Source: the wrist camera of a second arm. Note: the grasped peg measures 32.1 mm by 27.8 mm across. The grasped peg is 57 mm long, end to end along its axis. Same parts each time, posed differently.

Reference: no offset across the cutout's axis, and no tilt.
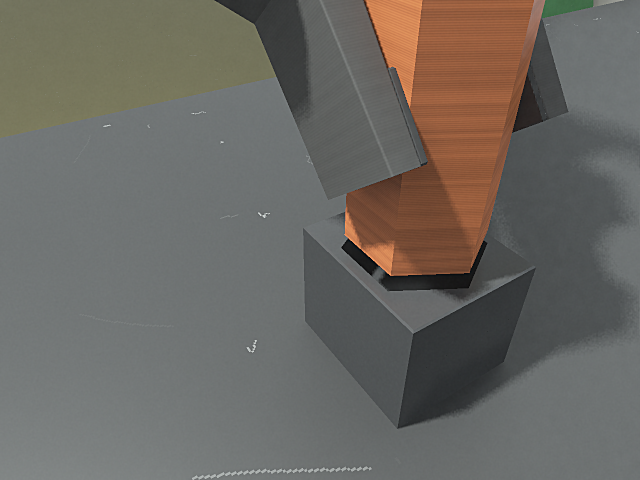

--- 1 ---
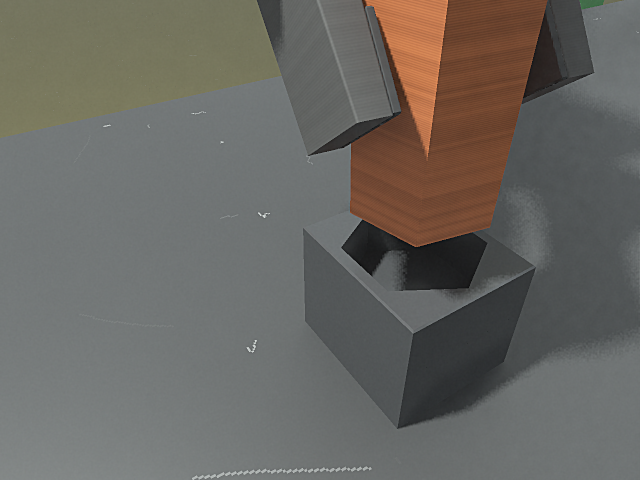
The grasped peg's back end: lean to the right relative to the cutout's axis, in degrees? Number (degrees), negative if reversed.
-0.8
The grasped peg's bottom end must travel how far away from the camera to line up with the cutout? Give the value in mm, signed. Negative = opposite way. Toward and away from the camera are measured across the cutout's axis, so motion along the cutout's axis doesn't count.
-0.2
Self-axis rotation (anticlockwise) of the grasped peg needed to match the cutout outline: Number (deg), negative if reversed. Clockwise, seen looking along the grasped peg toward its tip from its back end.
-15.6

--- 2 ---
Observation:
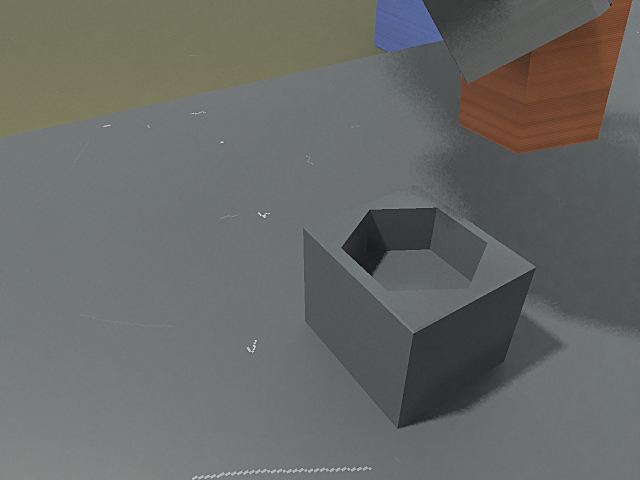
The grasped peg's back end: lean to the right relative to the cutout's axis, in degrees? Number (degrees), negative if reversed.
-6.5
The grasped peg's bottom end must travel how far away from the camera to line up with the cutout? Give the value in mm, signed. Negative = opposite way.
-23.0
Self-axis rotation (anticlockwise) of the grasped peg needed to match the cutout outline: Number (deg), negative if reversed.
-1.8

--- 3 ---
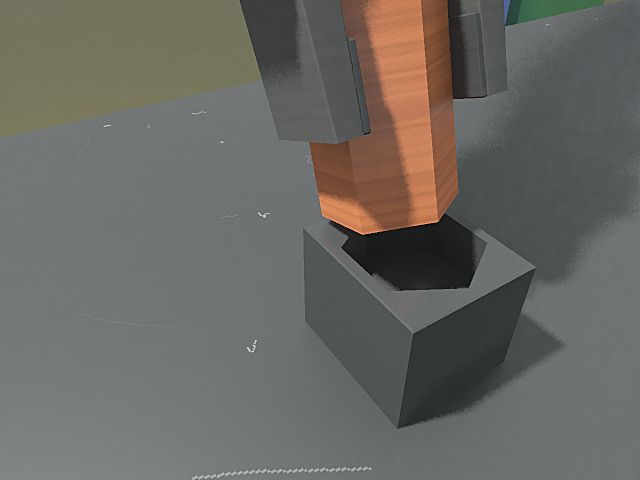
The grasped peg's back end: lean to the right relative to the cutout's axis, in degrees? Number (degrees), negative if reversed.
-12.0
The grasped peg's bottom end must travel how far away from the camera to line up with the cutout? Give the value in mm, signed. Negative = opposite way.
-7.8
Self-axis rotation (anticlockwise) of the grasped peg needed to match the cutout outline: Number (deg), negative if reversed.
0.0
